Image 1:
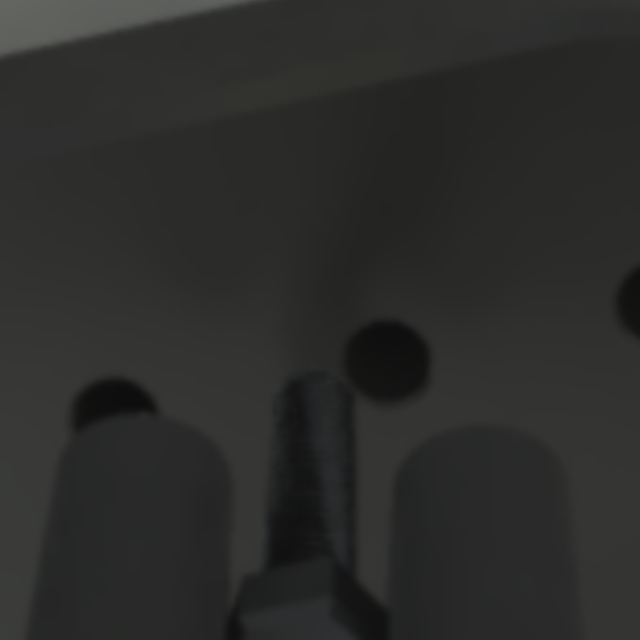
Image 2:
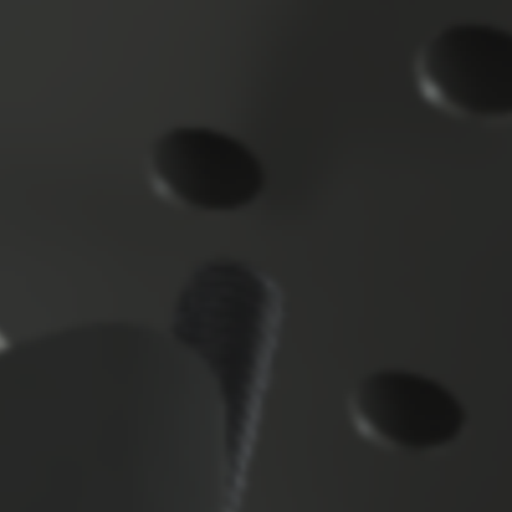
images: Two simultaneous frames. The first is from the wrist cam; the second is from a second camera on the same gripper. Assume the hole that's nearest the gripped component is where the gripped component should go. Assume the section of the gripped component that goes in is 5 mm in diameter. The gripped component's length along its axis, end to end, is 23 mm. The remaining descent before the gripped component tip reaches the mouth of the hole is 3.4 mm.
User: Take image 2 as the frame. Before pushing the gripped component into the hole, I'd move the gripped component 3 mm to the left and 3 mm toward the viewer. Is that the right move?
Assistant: Yes. It's already straight, so go ahead.
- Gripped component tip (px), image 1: (315, 404)
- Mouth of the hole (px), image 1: (387, 363)
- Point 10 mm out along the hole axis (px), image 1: (385, 461)
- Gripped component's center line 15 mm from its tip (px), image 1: (308, 575)
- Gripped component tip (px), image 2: (234, 296)
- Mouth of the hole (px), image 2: (206, 174)
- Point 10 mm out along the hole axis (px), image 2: (149, 351)
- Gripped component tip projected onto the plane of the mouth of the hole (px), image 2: (251, 237)
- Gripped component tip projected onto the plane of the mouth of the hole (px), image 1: (317, 372)
